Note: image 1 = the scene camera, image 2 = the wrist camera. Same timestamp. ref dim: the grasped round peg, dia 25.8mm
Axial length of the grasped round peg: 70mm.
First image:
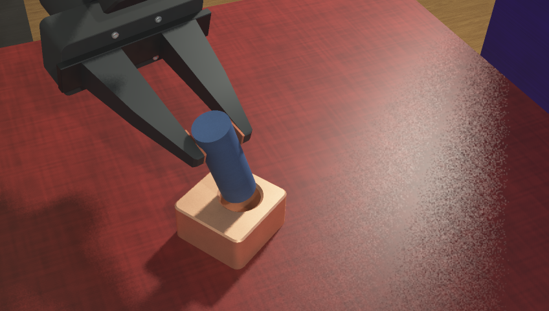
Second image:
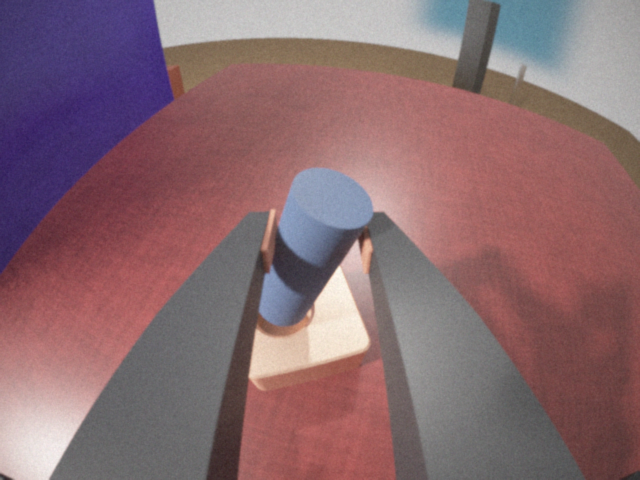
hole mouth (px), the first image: (240, 194)
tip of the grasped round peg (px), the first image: (238, 187)
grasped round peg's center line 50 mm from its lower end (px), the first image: (219, 145)
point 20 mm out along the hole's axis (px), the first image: (240, 174)
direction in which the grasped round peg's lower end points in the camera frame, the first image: [0.20, 0.59, 0.78]
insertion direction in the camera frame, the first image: [-0.03, 0.74, 0.67]
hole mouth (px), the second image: (281, 307)
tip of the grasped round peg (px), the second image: (282, 301)
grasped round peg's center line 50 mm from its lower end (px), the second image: (313, 237)
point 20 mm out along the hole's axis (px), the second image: (277, 287)
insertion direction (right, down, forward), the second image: [-0.01, 0.66, 0.75]
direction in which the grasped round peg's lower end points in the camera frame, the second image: [-0.30, 0.62, 0.72]
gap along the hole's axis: 7 mm
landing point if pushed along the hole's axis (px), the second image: (284, 308)
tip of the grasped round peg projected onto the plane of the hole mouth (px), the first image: (238, 195)

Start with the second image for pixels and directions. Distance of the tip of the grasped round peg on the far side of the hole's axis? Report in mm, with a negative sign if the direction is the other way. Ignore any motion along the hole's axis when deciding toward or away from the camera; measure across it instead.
-1

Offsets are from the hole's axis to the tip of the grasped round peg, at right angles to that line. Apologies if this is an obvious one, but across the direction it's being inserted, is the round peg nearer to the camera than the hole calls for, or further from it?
nearer

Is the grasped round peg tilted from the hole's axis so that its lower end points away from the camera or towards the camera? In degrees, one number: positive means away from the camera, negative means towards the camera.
5

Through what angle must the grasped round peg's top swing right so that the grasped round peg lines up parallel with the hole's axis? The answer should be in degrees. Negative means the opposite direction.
-17

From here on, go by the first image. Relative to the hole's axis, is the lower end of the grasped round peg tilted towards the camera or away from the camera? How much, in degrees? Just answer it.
away, 10°

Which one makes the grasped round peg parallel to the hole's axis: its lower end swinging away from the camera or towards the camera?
towards
